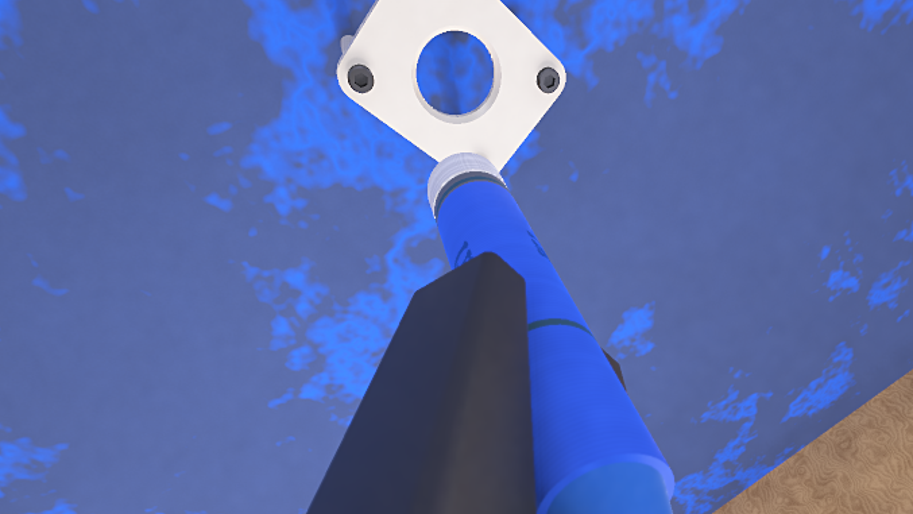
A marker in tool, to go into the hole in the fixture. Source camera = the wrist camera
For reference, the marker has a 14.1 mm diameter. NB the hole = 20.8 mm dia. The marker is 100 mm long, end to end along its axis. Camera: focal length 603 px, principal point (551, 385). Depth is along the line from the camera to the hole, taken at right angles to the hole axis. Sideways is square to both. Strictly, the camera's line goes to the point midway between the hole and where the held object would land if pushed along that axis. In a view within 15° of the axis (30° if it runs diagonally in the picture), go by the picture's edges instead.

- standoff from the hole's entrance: 60 mm
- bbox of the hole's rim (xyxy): [417, 31, 496, 118]
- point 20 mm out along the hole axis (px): (475, 102)
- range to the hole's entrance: 17.7 cm

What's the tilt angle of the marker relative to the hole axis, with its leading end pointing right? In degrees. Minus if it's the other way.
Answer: 1

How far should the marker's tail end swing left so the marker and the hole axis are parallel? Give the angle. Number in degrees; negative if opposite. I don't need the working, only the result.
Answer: -1
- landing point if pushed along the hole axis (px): (413, 89)
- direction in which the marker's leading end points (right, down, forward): [-0.28, -0.63, 0.72]
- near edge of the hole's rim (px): (435, 38)
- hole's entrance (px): (457, 77)
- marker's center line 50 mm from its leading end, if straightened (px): (547, 350)
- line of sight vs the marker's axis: 24 degrees

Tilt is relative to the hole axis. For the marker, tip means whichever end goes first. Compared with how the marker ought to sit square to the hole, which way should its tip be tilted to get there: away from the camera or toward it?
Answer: Toward it
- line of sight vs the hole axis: 19 degrees
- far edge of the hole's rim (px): (477, 112)
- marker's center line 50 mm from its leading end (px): (533, 343)
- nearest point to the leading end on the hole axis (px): (523, 169)
